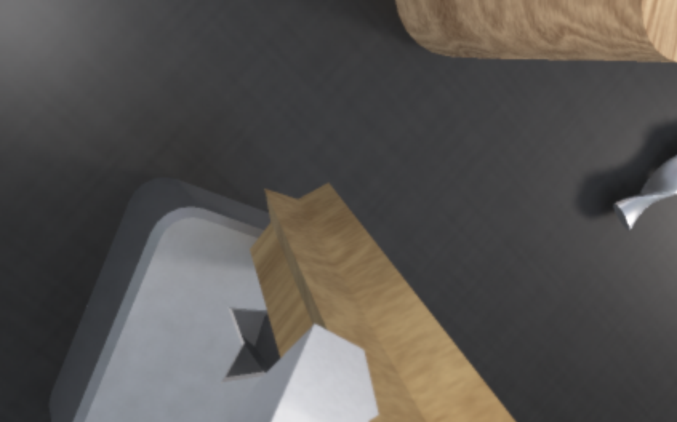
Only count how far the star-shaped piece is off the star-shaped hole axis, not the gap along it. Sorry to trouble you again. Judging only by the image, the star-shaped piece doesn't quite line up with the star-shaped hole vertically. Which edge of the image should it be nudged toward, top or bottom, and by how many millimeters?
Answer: Bottom, 28 mm
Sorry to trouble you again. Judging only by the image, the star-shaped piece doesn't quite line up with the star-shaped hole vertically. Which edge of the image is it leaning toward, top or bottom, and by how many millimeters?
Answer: Top, 28 mm
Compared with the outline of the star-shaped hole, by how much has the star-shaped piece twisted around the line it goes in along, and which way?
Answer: Clockwise, 8°.
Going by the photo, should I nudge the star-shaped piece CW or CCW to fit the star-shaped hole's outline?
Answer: Nudge it 8° CCW.
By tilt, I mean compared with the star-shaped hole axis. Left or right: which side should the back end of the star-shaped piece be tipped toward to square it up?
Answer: Right
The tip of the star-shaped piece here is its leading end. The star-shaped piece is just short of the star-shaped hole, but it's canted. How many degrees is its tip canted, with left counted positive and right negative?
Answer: -11°
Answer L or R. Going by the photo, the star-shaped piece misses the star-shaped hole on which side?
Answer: R
